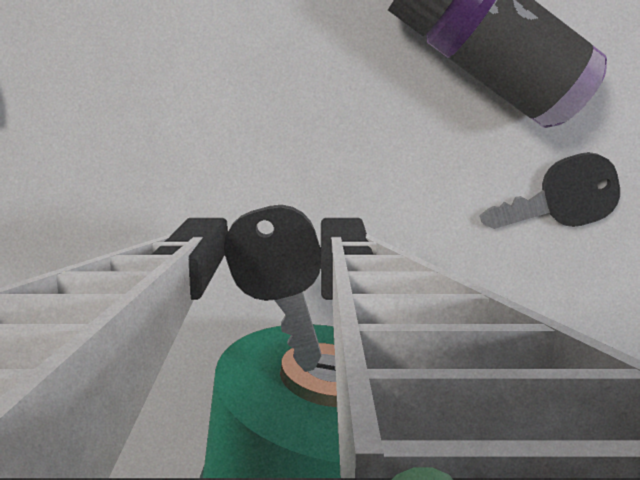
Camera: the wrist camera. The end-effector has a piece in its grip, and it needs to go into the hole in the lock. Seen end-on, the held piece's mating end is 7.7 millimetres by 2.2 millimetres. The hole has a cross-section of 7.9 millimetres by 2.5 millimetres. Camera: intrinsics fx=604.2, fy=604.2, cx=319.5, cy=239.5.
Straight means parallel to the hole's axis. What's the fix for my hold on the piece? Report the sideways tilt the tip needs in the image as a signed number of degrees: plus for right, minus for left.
-25°
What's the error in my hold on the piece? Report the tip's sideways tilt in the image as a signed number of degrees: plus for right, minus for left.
25°
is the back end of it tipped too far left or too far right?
left
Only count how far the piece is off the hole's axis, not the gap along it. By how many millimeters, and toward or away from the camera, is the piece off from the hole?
9.8 mm toward the camera.
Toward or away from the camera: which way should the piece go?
Away from the camera
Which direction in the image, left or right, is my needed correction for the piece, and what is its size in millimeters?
Right, 5.0 mm
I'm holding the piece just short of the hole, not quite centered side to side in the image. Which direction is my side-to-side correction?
Rightward.
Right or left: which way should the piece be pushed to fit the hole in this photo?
It should be pushed to the right.
